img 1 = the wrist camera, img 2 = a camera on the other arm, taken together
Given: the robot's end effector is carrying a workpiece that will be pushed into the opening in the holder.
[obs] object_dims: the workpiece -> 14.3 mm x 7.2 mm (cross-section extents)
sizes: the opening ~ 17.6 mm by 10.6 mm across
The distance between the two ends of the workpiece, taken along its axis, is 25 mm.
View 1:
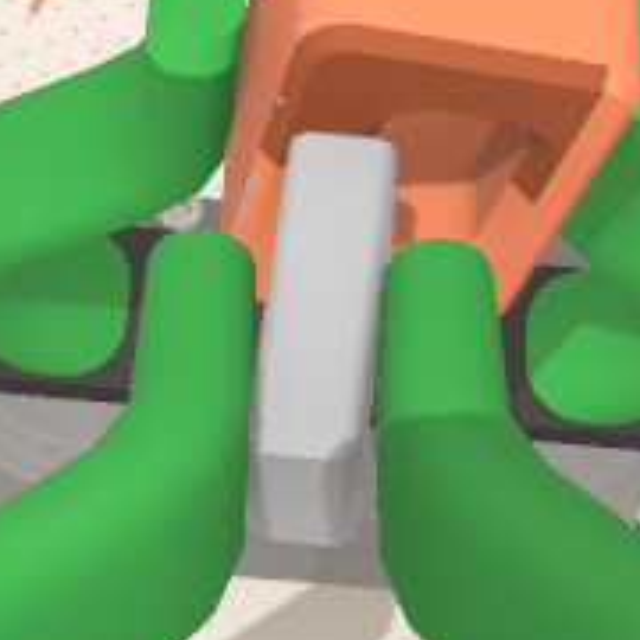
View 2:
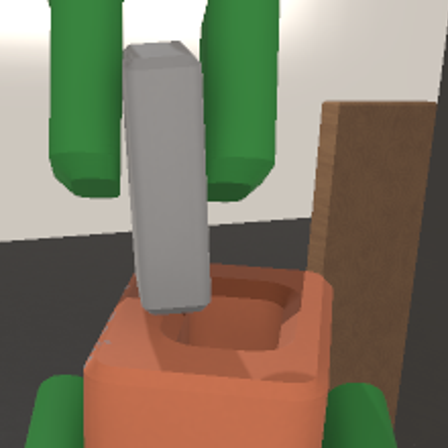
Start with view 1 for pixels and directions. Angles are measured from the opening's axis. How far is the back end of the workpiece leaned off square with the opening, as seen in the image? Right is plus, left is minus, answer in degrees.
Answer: -5°

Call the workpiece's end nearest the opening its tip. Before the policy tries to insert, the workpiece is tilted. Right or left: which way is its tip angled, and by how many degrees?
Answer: Right, 5 degrees

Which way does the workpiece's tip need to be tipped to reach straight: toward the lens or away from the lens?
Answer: Toward the lens, by 3°.

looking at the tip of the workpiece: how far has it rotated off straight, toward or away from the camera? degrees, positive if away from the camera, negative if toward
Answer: +3°

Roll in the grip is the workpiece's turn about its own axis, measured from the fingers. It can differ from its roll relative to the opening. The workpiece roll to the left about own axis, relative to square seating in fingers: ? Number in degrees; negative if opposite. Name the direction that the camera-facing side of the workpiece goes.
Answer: 3

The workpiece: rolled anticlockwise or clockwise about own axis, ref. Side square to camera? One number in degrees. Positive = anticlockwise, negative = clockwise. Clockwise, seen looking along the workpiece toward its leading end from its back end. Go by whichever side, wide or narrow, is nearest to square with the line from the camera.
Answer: 4

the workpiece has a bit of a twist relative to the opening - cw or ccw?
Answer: ccw

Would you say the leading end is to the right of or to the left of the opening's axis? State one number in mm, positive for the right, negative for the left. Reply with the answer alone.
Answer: -6.3

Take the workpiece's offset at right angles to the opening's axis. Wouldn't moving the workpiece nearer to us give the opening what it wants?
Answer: No

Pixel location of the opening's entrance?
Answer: [432, 201]

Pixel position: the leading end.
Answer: [344, 188]

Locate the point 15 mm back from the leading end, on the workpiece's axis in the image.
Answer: [318, 370]

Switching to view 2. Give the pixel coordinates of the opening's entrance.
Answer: [232, 311]

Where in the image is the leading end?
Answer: [172, 294]

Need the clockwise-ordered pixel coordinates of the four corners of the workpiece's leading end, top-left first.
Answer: [144, 279], [190, 275], [202, 311], [151, 315]

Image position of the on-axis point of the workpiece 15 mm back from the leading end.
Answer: [164, 153]

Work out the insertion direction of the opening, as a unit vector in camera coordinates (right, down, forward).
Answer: [-0.03, 0.86, 0.51]

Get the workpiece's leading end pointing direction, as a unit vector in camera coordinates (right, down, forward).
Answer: [0.06, 0.88, 0.48]

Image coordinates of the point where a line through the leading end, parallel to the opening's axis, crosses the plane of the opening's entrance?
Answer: [171, 302]

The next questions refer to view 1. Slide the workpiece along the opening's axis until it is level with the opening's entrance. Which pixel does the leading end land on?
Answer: [344, 178]

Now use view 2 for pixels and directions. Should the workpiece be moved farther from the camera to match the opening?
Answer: No

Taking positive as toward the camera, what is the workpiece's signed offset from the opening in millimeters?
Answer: -1.9 mm
